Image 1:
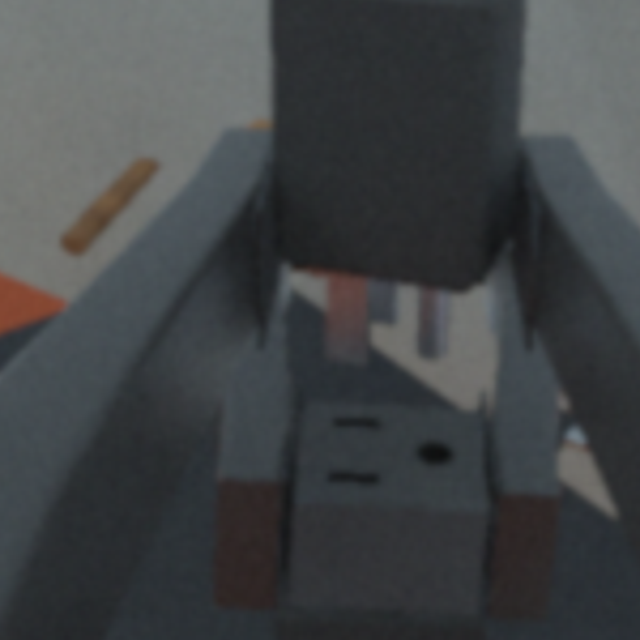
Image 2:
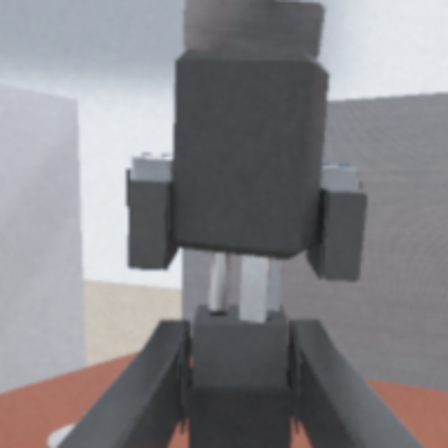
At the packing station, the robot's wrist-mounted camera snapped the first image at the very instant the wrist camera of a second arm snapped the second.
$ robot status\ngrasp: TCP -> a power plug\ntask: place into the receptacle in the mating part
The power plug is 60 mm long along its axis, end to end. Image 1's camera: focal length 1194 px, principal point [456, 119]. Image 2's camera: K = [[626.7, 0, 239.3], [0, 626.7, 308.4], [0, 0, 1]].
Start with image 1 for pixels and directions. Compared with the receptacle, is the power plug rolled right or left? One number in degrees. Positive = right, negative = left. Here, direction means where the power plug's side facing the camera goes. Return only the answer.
-18.4
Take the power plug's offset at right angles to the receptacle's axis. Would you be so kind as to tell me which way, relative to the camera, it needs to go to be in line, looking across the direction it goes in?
Toward the camera
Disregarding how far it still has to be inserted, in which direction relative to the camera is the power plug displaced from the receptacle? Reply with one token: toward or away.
away
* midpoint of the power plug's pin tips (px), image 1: [395, 347]
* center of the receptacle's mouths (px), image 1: [393, 451]
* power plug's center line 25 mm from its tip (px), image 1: [398, 197]
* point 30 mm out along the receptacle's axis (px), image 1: [409, 257]
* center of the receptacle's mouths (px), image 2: [239, 313]
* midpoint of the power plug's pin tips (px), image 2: [240, 313]
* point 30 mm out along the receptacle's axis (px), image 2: [239, 205]
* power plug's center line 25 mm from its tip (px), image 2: [246, 212]
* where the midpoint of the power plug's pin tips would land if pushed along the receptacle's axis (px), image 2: [240, 332]
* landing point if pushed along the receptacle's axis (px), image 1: [393, 376]
